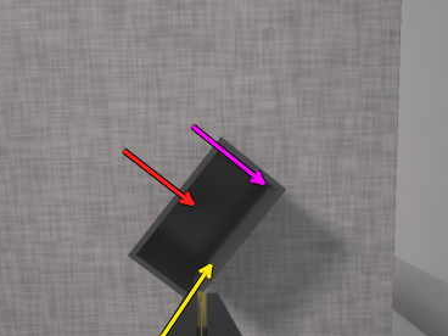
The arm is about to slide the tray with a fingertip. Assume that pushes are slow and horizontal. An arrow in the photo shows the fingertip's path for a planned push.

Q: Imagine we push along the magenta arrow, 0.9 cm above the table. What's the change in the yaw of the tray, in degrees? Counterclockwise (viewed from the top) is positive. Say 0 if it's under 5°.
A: -46
